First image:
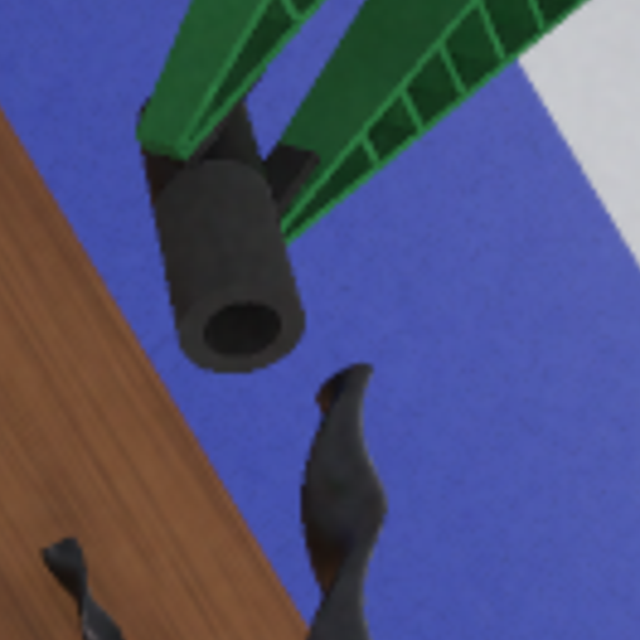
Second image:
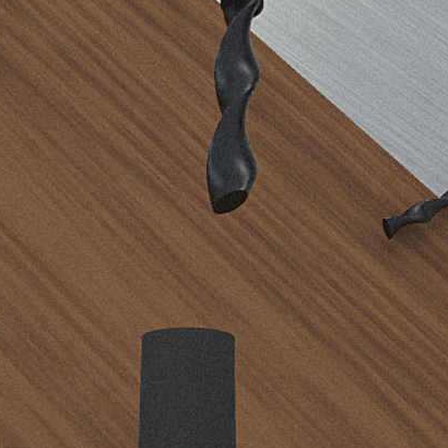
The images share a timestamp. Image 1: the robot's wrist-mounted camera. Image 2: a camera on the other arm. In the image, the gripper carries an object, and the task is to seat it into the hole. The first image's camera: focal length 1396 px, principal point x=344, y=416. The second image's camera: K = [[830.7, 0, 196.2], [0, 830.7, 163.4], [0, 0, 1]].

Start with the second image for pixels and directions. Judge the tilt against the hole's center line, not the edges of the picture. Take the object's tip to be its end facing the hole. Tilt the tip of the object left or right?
Right

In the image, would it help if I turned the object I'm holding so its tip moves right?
Yes

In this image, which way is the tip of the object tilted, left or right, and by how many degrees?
Left, 4 degrees

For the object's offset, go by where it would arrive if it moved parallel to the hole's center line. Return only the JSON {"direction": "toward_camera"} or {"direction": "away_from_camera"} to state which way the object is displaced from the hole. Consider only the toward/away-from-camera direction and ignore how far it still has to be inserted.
{"direction": "toward_camera"}

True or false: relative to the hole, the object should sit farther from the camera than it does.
True

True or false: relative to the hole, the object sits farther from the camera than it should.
False

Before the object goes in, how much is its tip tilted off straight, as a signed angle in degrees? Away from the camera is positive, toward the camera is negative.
-12°

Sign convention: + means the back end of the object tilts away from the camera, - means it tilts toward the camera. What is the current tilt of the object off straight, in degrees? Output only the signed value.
+12

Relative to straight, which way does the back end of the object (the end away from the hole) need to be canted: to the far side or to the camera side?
Camera side

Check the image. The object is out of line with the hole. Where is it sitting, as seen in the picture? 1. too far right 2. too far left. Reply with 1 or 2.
1

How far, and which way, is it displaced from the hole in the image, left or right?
8 mm right
